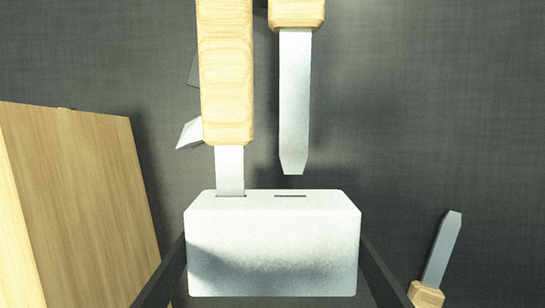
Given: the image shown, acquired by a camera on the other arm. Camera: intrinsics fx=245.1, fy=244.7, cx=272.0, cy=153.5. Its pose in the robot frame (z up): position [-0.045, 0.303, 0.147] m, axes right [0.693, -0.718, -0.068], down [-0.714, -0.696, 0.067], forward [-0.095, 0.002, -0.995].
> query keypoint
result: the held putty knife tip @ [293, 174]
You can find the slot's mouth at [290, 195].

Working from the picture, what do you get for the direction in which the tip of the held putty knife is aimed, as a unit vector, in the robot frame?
[-0.72, -0.68, -0.11]
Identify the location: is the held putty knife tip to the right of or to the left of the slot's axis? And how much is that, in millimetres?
Right, 1.1 mm
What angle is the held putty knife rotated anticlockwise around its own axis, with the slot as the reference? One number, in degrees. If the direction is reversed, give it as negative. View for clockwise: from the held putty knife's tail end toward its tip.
0.0
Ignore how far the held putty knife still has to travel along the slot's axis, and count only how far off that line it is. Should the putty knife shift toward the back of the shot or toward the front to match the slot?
Toward the back
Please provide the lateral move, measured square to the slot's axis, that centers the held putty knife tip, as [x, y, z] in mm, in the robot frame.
[-0.6, 0.9, -2.2]
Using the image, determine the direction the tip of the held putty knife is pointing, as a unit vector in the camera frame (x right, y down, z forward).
[0.00, 0.98, 0.18]
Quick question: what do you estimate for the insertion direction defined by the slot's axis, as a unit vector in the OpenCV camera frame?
[0.00, 0.98, 0.18]
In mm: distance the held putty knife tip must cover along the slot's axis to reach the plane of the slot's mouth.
10.0 mm
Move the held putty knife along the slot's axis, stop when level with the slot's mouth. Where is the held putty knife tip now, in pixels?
[292, 197]
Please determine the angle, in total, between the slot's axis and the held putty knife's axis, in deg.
0.1°
